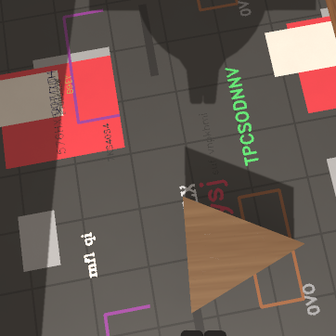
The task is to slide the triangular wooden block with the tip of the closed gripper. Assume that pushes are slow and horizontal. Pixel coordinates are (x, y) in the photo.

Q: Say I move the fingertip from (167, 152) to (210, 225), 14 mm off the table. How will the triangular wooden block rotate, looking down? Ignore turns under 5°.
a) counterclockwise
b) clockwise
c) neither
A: a
